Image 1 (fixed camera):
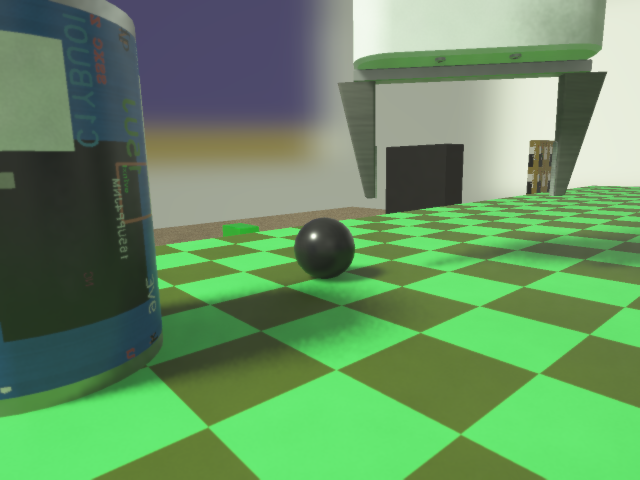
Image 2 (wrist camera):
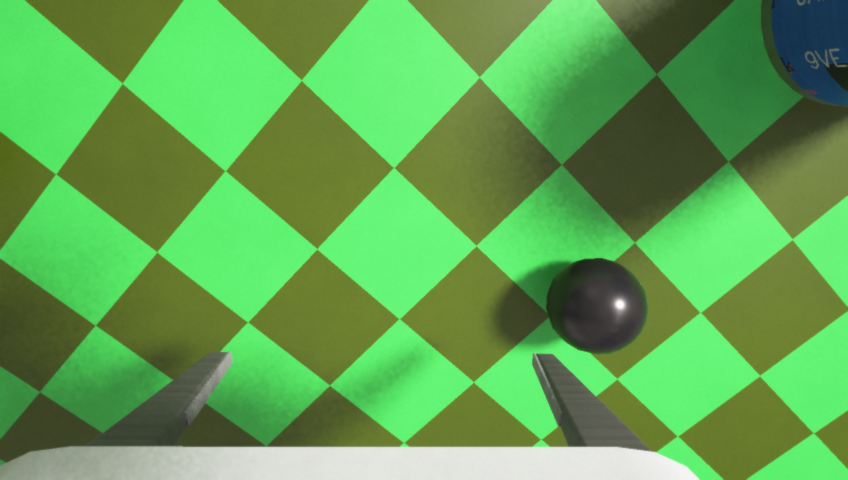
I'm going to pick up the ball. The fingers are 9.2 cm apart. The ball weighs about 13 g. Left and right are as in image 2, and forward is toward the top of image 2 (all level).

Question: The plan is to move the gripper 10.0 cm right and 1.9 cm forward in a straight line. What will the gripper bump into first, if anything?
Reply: Nothing
